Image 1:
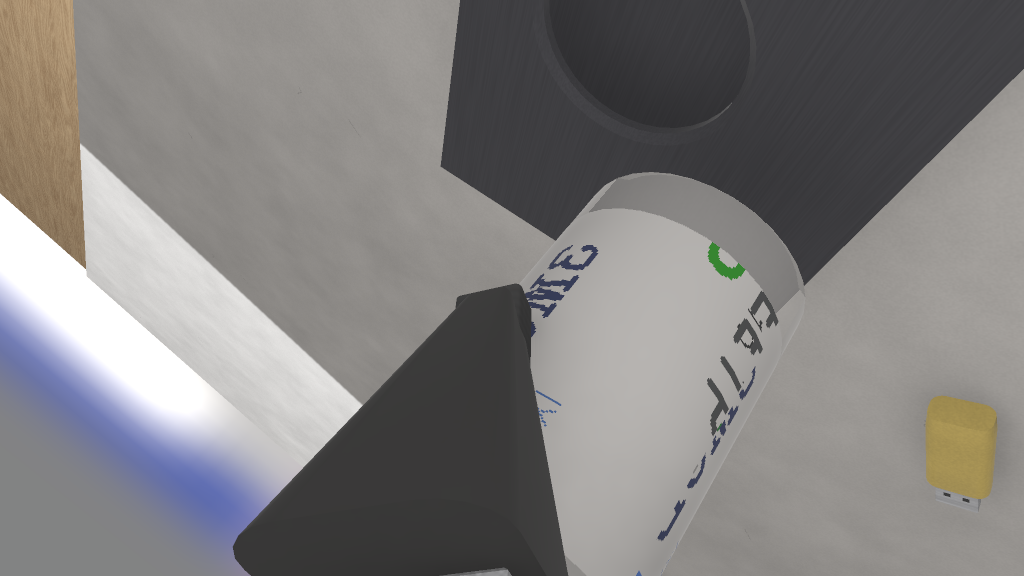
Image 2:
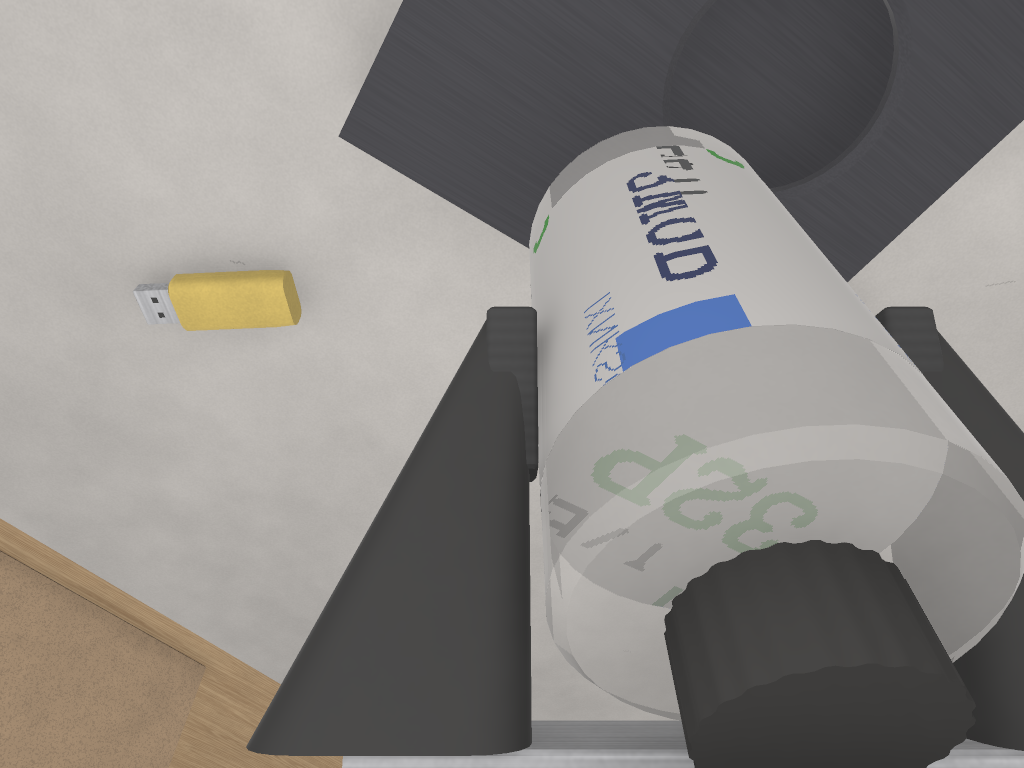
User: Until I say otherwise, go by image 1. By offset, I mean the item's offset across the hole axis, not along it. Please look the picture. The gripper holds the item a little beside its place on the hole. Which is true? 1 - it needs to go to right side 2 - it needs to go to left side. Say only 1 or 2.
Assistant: 2
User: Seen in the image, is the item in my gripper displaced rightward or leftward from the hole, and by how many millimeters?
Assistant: Rightward, 37.4 mm
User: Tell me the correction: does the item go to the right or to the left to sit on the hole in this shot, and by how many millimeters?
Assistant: To the left, 37.4 millimeters
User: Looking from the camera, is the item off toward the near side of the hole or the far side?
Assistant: Far side
